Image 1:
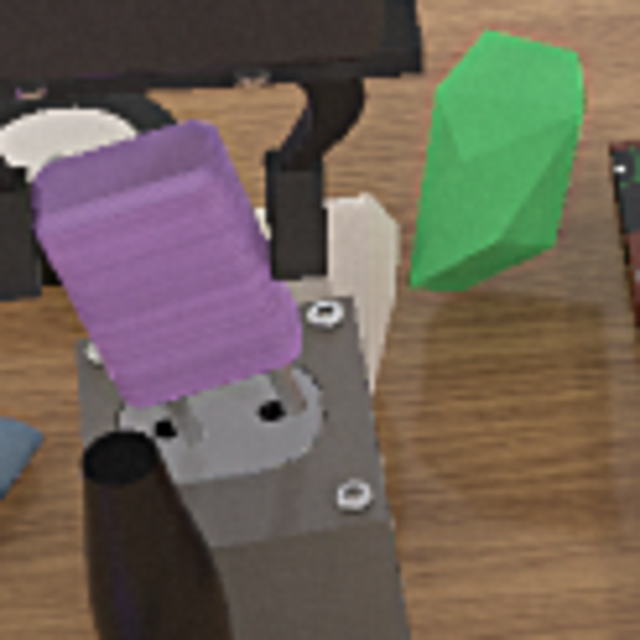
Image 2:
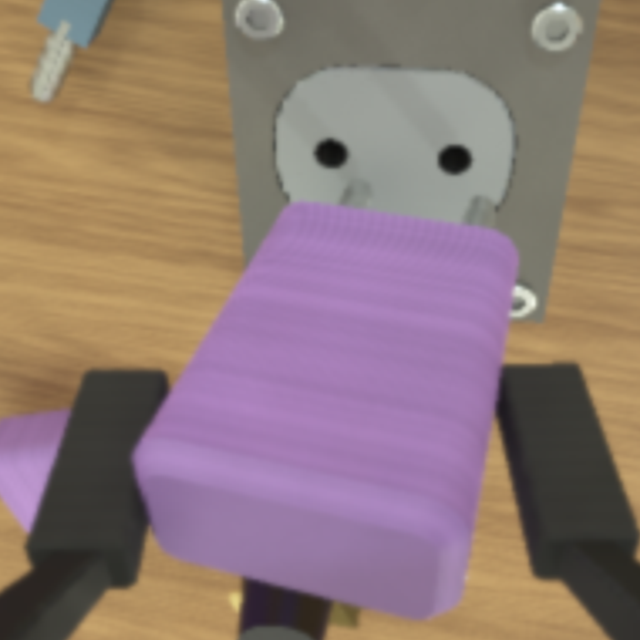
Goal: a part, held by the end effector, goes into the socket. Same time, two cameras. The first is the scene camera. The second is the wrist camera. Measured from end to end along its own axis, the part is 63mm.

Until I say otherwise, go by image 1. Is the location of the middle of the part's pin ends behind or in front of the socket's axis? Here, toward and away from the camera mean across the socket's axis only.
in front

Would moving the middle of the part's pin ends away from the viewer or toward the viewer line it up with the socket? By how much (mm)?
away, 5.5 mm

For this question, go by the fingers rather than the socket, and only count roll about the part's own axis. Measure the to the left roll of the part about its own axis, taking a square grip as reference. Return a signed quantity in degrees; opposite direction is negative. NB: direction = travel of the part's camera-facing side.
0

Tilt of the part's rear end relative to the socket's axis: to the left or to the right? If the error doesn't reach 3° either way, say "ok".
left

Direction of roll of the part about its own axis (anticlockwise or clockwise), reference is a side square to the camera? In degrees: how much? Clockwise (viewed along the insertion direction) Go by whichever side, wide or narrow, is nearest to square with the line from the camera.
clockwise, 13°
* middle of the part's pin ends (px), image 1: [245, 423]
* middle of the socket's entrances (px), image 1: [220, 419]
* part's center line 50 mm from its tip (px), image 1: [147, 223]
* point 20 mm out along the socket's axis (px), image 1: [201, 339]
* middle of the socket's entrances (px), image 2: [392, 156]
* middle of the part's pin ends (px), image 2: [419, 197]
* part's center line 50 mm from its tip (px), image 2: [328, 442]
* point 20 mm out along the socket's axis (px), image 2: [385, 230]
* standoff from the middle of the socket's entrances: 3.0 mm
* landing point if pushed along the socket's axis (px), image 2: [420, 187]
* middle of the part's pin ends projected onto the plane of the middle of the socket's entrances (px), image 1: [247, 435]
